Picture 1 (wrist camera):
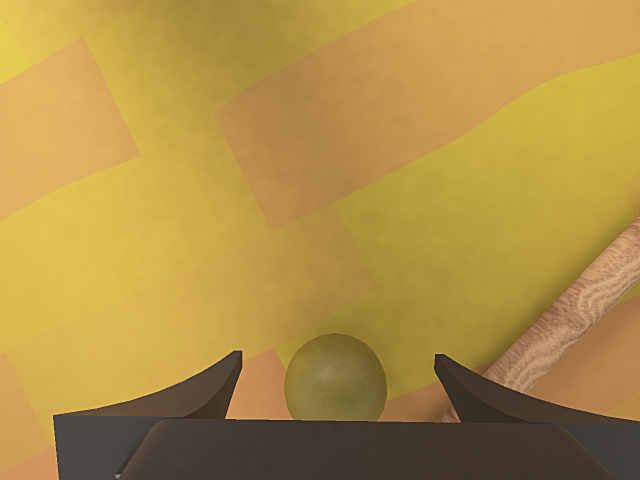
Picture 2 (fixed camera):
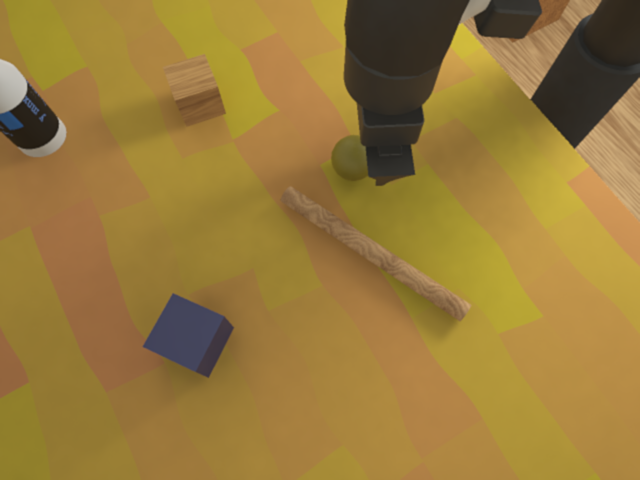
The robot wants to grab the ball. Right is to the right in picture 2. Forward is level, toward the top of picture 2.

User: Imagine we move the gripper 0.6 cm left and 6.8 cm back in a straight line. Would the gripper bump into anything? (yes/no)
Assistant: yes
